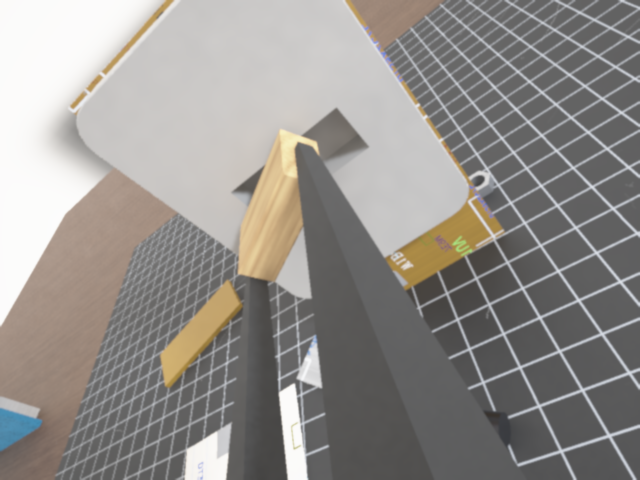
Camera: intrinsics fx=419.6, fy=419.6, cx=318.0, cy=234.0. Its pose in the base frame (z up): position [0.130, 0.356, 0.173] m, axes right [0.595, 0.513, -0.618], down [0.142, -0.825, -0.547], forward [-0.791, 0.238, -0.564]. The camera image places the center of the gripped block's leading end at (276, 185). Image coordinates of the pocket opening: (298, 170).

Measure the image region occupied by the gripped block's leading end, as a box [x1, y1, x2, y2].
[243, 130, 312, 231]
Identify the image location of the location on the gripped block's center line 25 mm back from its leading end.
(278, 227)
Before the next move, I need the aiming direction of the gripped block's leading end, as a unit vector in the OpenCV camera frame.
[-0.10, -0.63, 0.77]
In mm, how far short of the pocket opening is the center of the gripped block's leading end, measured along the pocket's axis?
1.5 mm
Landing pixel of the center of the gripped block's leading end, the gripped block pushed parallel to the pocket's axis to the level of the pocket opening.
(276, 183)
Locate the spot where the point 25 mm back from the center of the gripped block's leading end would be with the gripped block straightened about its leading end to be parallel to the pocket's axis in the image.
(279, 228)
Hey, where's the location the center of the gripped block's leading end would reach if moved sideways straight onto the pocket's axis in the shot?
(299, 172)
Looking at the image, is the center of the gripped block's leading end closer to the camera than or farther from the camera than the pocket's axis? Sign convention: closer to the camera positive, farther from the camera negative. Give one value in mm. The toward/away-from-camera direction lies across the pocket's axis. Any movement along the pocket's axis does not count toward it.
-4.4
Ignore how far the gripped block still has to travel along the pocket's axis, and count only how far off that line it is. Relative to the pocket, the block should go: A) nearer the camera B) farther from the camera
A
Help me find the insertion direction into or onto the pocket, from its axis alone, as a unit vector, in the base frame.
[-0.76, 0.65, 0.00]
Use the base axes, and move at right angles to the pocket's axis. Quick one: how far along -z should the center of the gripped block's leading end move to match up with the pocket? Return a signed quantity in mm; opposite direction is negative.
1.5
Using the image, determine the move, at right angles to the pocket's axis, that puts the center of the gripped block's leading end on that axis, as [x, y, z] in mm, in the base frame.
[6.3, 7.4, -1.5]
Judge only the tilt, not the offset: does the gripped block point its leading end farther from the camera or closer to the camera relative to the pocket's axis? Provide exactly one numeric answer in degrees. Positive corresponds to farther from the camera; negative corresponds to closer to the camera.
1
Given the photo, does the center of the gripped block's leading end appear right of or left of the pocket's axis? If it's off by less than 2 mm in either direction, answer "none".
left
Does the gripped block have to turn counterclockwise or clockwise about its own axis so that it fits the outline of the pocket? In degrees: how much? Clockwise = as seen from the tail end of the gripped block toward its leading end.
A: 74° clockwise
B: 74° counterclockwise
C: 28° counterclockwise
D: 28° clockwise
D
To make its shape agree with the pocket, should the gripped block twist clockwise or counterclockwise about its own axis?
clockwise
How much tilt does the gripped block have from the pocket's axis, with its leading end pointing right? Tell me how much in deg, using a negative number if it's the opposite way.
1
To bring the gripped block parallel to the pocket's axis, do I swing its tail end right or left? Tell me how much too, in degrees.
right, 1°
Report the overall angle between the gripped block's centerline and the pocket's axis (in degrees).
1°
